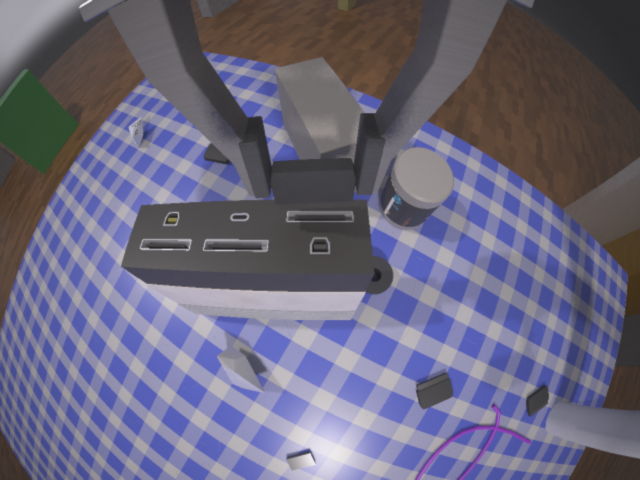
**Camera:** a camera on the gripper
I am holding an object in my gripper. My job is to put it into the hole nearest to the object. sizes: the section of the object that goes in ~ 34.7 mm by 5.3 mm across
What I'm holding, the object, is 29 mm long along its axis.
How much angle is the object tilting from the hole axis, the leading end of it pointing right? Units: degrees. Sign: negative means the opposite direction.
0.6
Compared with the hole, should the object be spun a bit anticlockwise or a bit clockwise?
clockwise
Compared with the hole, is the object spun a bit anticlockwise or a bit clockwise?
anticlockwise
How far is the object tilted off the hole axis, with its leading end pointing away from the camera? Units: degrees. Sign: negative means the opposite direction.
0.0
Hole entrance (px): (320, 216)
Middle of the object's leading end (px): (314, 204)
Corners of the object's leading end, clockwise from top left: (280, 201), (347, 199), (348, 207), (280, 210)
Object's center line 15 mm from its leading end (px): (313, 185)
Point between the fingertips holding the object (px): (313, 181)
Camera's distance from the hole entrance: 14.3 cm
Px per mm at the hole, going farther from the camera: 1.6
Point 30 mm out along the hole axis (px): (320, 179)
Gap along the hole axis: 10 mm
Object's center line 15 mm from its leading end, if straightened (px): (313, 185)
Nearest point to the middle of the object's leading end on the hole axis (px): (320, 205)
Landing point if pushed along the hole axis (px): (314, 215)
